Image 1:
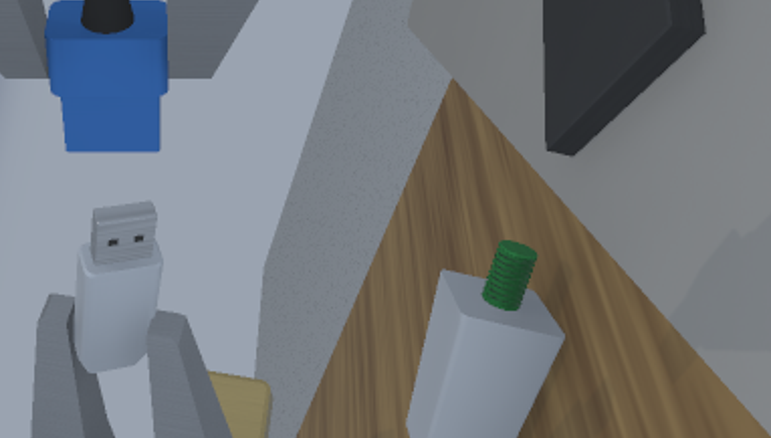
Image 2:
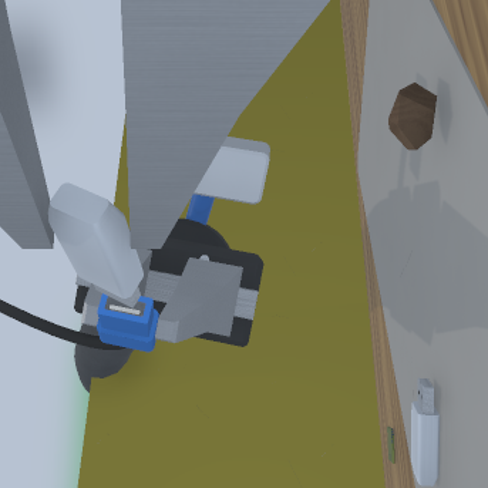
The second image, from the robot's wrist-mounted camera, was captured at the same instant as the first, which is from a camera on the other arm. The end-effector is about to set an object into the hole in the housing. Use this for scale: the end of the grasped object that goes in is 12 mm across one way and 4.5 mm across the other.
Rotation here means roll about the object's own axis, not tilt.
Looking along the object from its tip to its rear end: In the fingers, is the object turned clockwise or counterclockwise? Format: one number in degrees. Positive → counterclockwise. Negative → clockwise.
30

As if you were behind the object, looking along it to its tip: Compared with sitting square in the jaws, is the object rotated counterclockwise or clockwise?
Clockwise
